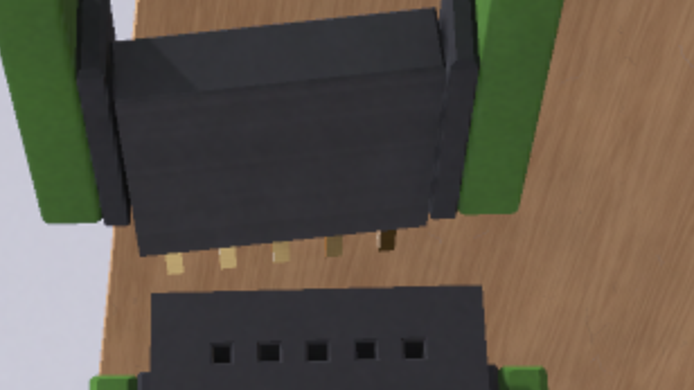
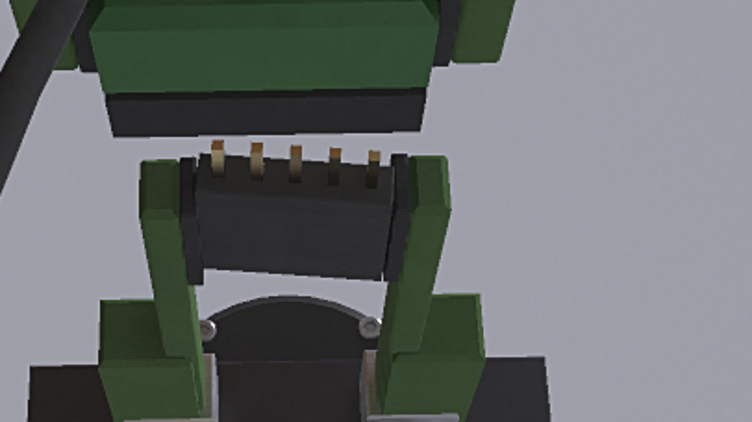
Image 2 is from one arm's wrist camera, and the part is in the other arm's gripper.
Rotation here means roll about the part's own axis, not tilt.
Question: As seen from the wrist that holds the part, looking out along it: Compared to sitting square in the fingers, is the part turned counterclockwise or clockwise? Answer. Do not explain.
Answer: Counterclockwise

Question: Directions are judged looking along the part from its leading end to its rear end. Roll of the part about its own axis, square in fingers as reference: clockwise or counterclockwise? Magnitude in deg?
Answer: Clockwise, 6°

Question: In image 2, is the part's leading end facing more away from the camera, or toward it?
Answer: Toward
